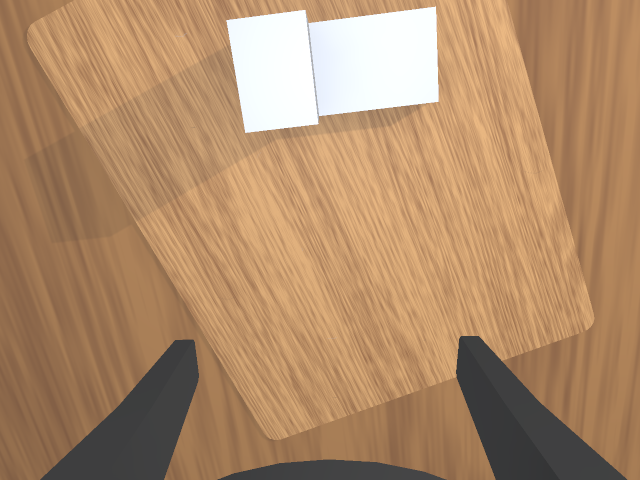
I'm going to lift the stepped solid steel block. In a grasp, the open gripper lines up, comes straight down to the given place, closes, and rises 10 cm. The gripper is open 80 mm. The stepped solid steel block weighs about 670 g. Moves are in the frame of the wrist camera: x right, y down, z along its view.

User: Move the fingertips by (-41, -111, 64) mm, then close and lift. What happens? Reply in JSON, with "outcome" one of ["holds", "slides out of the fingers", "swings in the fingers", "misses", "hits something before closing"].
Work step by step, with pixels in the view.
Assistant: Open fingertips: (143, 73) and (322, 69)
Their height above the table: 16 mm
Way in: clear.
The fingers overlap it by 36 mm from their tips.
Width at the pads: 28 mm
Once gripped, the pads press on it head-on.
Weight: about 670 g
Center of mass: (310, 71), 13 mm horizontally from the middle of where it's gripped
The pads can hold that.
Answer: {"outcome": "holds"}

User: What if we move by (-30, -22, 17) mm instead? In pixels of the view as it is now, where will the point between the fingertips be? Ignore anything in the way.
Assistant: (238, 280)

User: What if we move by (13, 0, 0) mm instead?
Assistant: (370, 356)
